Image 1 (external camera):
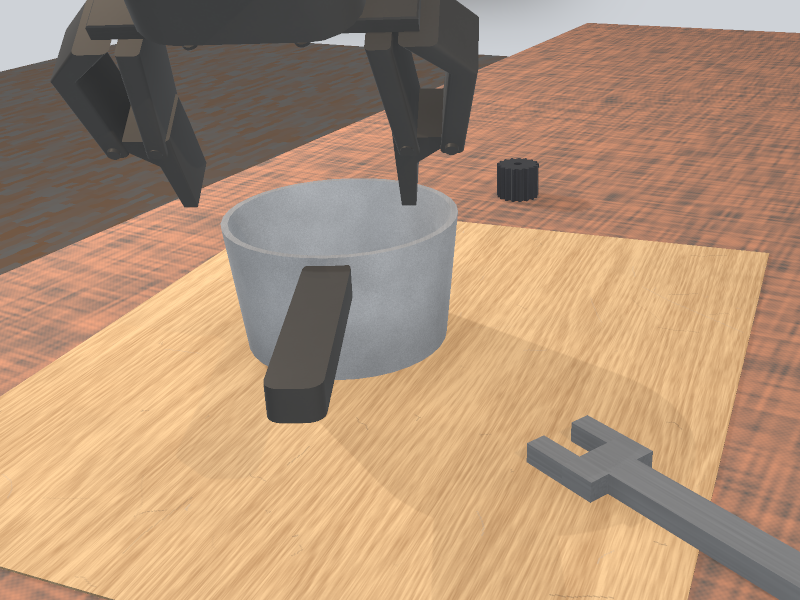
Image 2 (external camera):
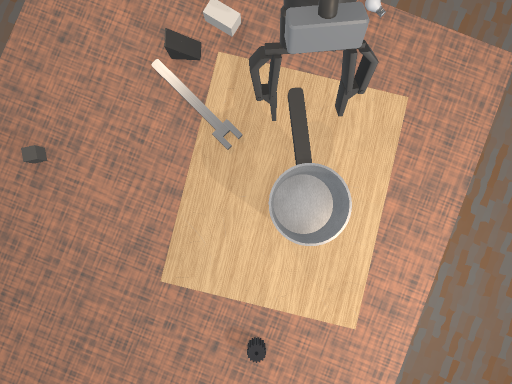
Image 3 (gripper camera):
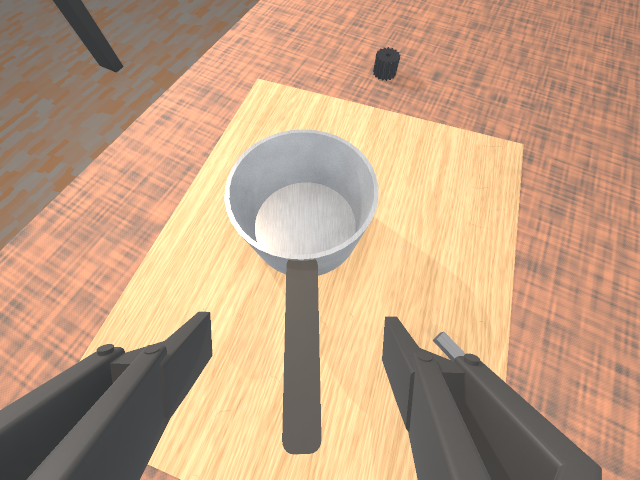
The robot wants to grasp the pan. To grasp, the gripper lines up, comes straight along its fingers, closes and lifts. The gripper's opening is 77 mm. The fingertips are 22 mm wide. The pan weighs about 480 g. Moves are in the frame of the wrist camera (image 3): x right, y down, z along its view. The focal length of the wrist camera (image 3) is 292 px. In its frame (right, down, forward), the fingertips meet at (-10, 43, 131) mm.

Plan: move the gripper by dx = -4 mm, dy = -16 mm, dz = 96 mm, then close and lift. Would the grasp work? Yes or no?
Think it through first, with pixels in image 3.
Open fingertips: (252, 274) and (351, 276)
Their height above the table: 39 mm
Way in: clear.
The fingers overlap it by 36 mm from their tips.
Width at the pads: 22 mm
Once gripped, the pads press on it head-on.
Weight: about 480 g
Center of mass: (304, 219)
The pads can hold that.
Answer: Yes
